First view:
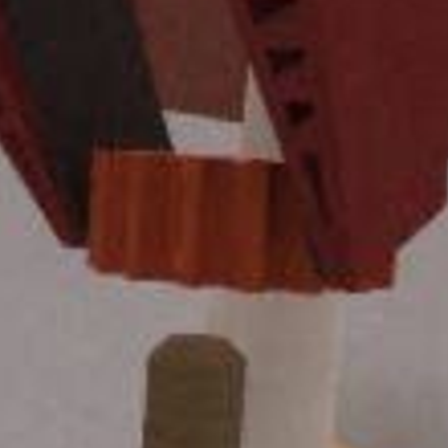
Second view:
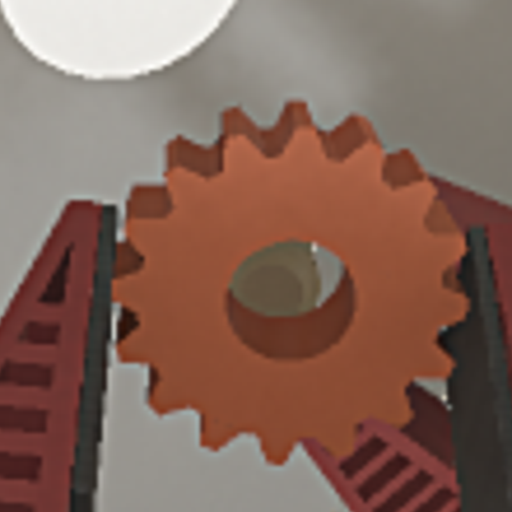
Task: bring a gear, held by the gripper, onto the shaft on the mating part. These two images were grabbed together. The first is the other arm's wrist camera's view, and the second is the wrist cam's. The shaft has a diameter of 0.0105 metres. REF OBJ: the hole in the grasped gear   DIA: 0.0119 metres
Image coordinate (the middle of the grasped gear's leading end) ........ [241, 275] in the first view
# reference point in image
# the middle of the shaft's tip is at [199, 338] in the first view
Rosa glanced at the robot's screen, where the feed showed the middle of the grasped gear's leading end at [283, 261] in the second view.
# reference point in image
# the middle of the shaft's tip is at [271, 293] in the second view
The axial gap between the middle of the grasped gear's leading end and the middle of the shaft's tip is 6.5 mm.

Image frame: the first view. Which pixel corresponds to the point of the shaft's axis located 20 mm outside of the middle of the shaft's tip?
[211, 148]
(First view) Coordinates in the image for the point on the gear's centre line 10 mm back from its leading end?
[247, 183]
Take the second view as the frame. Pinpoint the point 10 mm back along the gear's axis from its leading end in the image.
[289, 293]
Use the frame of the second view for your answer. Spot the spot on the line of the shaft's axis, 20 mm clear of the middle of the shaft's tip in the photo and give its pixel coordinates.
[282, 361]
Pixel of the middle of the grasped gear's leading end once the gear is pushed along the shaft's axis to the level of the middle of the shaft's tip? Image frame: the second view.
[279, 243]
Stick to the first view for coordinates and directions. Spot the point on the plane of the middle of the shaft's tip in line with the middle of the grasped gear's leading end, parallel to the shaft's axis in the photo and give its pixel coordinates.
[237, 335]
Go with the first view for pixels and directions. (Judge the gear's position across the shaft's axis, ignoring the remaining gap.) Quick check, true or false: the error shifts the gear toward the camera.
False
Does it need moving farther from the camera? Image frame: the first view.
No.
